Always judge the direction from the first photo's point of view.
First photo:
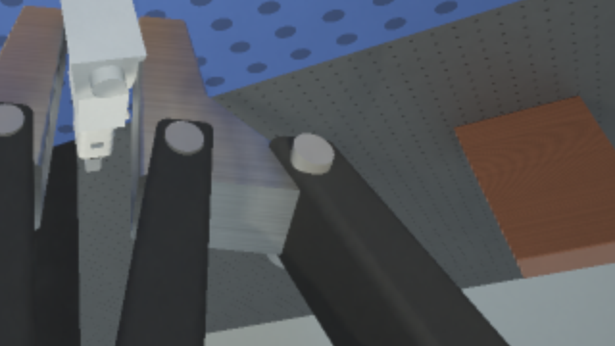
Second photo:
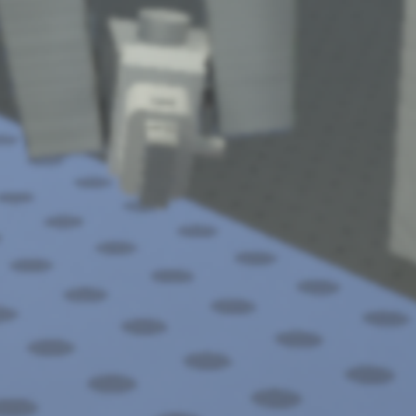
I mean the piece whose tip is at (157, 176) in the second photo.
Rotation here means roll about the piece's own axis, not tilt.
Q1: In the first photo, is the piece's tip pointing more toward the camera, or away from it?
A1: away

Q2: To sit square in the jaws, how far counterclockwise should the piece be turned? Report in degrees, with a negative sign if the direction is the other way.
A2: -14
